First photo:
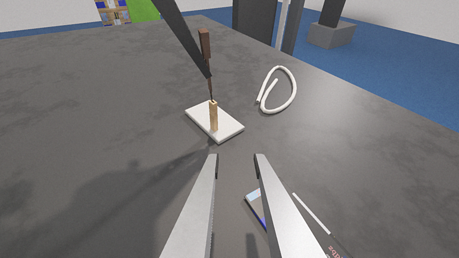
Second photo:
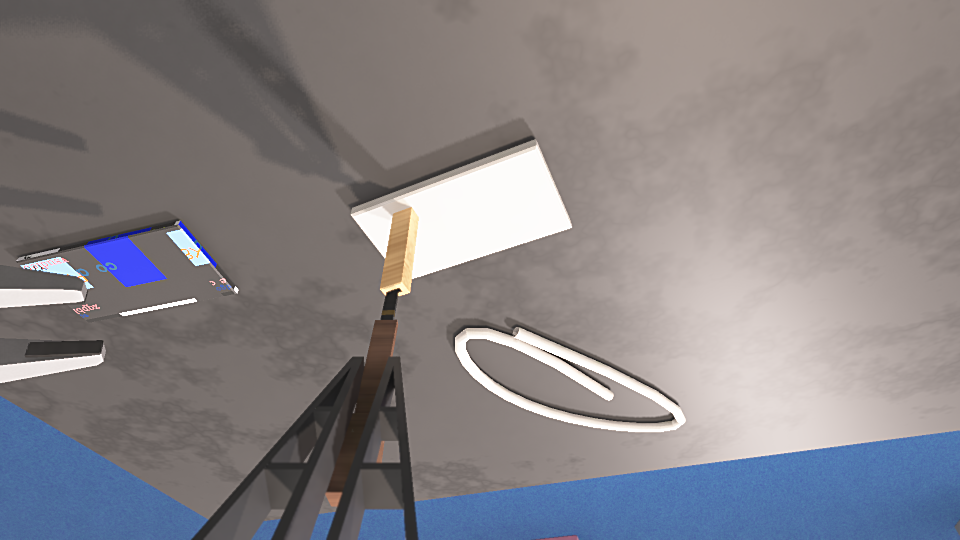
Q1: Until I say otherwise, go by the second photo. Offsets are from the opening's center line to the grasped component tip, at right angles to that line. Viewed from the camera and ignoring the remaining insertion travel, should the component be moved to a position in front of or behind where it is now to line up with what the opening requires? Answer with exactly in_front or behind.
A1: behind

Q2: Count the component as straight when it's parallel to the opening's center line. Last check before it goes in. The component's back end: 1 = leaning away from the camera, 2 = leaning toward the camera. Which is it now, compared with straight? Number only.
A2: 2

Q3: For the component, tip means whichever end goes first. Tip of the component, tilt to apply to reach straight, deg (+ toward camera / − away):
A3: 3°

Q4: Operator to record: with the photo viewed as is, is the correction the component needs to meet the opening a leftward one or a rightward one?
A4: Rightward

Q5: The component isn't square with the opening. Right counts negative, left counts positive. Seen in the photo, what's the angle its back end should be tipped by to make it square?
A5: -2°

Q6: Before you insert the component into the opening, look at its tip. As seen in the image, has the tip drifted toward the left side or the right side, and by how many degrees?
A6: The right side, 2 degrees
